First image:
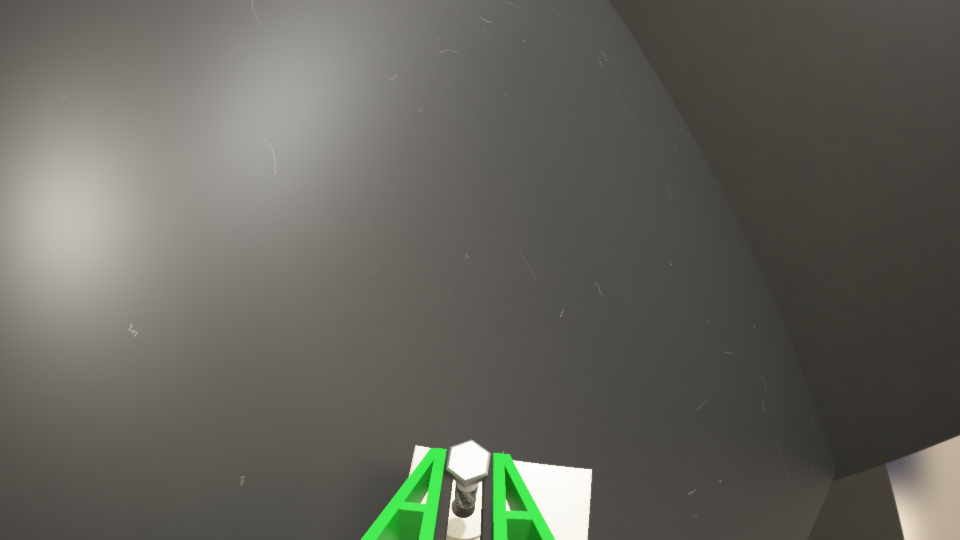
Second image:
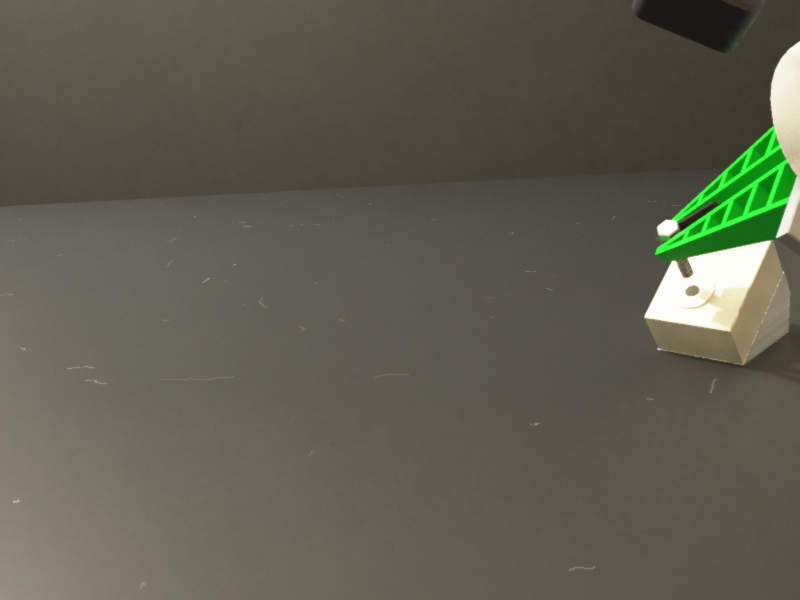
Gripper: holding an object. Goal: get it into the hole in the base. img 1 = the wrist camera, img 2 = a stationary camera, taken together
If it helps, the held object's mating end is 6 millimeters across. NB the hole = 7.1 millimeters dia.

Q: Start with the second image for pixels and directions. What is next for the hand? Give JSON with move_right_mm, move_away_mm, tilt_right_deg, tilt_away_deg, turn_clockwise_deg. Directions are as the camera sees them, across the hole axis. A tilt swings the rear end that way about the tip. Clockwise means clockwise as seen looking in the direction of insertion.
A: {"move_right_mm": -0.8, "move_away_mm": -0.1, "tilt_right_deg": 1, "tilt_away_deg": 0, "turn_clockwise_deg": 0}
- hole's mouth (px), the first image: (463, 506)
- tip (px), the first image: (465, 499)
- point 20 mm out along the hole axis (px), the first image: (464, 489)
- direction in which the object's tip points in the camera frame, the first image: [-0.04, 0.64, 0.77]
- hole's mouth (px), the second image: (692, 290)
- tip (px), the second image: (687, 274)
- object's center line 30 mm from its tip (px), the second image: (669, 231)
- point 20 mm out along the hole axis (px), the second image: (681, 263)
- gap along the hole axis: 1.2 cm
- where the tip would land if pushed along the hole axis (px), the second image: (693, 290)
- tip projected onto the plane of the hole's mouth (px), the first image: (464, 508)
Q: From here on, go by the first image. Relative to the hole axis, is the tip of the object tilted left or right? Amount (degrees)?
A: 0°
